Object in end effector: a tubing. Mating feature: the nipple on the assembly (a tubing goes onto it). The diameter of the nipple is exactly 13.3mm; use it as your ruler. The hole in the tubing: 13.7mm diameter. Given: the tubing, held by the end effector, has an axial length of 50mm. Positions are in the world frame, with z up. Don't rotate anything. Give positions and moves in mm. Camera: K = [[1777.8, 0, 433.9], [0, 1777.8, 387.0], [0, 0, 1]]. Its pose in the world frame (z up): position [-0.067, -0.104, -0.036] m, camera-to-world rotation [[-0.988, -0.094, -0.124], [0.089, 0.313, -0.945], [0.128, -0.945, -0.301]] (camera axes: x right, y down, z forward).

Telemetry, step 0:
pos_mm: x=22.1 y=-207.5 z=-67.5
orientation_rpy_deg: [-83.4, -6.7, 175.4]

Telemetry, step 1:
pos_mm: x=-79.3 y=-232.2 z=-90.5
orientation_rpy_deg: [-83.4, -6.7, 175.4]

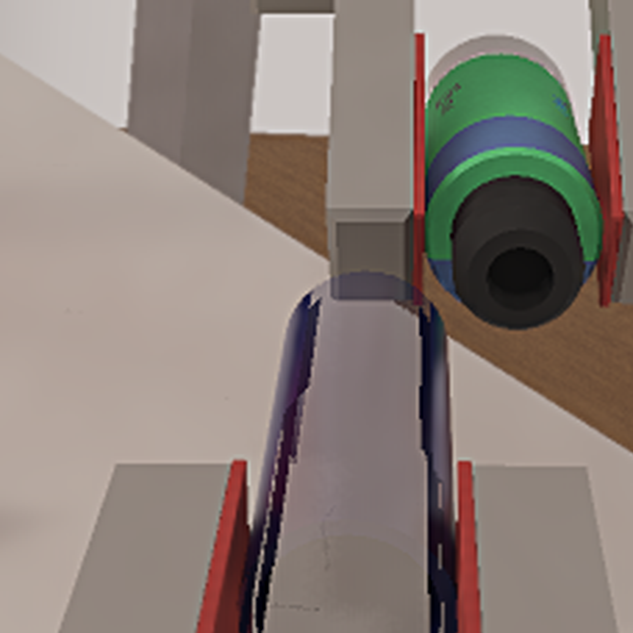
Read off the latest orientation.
[-83.4, -6.7, 175.4]
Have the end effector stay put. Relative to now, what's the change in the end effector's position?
x=0.0 y=0.0 z=0.0
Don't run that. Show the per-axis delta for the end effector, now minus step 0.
x=-101.4 y=-24.7 z=-23.0
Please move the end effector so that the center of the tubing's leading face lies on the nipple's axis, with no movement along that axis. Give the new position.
x=-93.3 y=-230.3 z=-82.0
